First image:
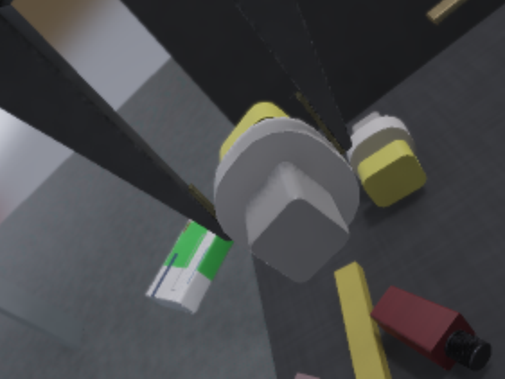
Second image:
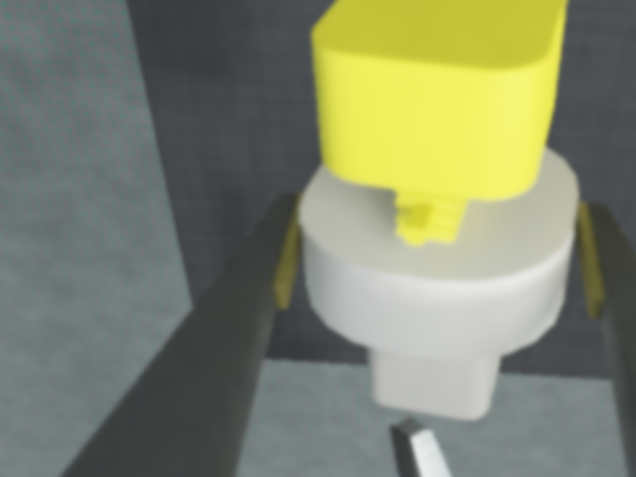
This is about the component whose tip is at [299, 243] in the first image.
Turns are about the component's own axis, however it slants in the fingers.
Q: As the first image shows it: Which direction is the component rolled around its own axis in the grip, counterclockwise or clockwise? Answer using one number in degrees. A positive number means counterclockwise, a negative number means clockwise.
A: 11
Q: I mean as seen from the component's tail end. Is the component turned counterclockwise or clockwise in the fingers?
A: Clockwise
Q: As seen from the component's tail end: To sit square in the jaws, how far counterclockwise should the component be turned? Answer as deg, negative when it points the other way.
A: 11
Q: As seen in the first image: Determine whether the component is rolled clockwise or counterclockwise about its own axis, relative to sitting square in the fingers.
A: Counterclockwise
